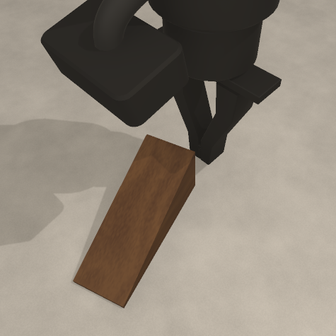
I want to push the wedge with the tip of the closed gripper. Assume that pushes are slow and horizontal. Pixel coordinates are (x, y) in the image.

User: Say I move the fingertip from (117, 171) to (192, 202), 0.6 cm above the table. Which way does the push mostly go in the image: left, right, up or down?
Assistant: right

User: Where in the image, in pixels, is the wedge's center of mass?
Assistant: (148, 203)

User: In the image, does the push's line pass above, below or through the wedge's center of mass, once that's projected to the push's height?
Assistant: Above it

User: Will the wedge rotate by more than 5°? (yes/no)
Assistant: yes
